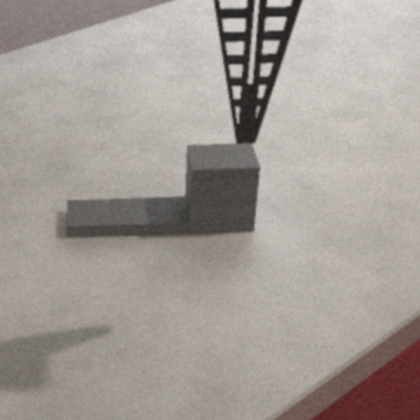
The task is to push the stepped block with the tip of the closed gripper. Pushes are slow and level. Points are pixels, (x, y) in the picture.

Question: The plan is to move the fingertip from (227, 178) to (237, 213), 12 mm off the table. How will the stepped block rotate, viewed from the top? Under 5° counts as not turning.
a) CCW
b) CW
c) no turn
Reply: b
